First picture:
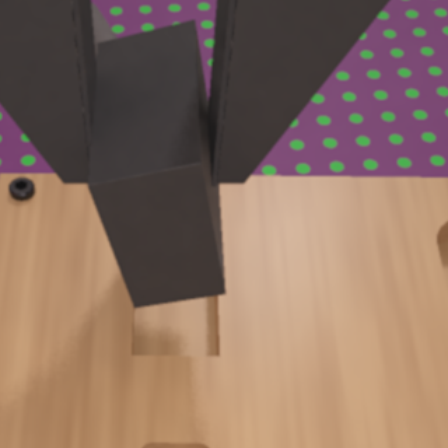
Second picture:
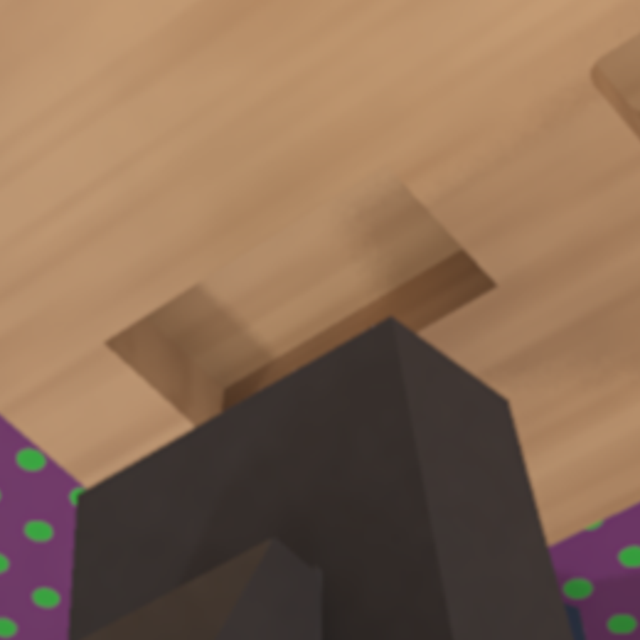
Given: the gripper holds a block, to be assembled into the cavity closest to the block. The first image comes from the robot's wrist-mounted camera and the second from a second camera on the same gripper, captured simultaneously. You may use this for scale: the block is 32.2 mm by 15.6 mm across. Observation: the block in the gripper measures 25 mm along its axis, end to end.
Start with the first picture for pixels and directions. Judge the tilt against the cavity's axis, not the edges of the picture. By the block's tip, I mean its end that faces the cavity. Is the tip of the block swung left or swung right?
It's swung right.
